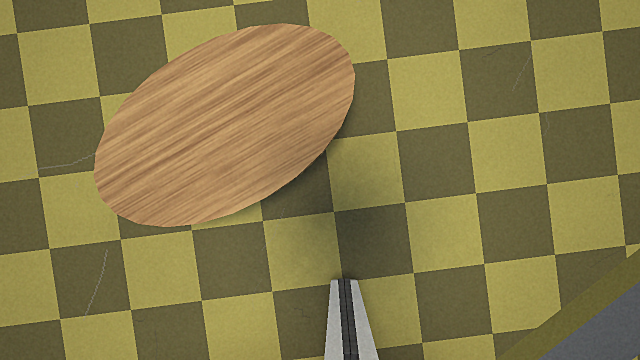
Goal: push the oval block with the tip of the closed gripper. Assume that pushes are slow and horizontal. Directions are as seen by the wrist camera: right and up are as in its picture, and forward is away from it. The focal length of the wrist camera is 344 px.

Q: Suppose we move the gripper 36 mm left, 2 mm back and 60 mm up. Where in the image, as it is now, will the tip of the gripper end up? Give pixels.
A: (254, 139)

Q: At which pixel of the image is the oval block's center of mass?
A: (230, 129)

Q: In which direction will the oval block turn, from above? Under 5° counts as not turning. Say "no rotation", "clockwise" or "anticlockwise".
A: anticlockwise

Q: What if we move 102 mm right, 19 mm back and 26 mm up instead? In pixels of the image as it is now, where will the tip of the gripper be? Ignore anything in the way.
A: (633, 230)

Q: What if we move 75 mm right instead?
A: (525, 286)
